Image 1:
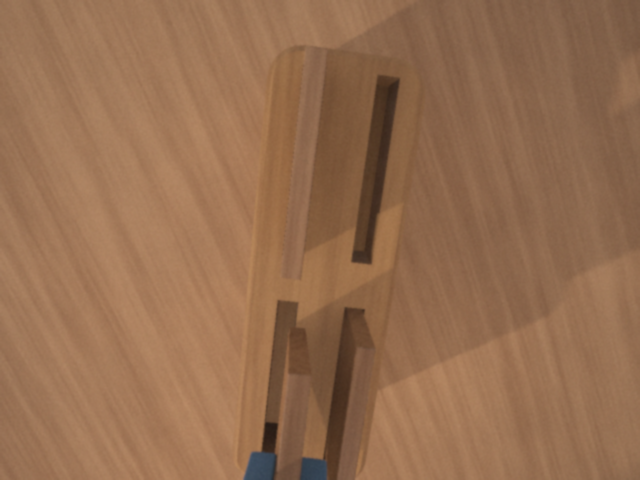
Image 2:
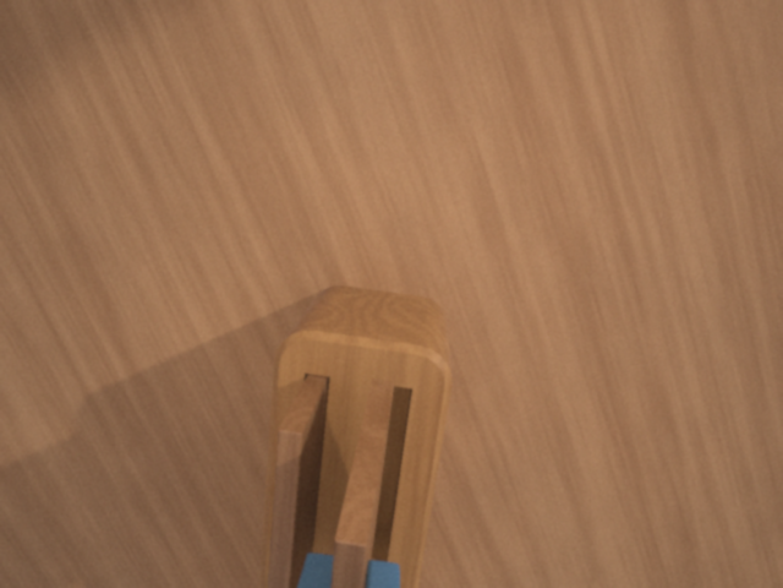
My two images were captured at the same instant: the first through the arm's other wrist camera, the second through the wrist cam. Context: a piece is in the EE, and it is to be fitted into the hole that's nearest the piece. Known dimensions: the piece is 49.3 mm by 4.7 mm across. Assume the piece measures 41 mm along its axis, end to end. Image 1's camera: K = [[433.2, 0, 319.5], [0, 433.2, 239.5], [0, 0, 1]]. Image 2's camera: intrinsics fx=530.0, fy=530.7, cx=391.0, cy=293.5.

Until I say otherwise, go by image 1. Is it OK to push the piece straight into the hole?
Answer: Not yet. Tilt the piece's rear end 10° away from the viewer, pivoting on its leading end. Move the piece 3.4 mm to the left and 6.6 mm toward the viewer. Then push it straight in.
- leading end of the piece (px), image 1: (287, 410)
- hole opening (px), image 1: (279, 381)
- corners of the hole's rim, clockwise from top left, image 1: (277, 299), (298, 302), (280, 456), (260, 454)
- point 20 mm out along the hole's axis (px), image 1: (274, 422)
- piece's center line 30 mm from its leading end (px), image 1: (286, 467)
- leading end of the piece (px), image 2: (373, 466)
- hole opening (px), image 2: (386, 480)
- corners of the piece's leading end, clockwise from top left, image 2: (372, 377), (394, 381), (373, 540), (355, 537)
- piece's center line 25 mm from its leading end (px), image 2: (355, 560)
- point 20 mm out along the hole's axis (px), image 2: (378, 538)
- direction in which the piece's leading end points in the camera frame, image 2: [0.10, -0.43, 0.90]
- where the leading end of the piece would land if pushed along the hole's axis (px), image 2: (375, 455)
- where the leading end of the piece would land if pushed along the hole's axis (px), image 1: (288, 401)
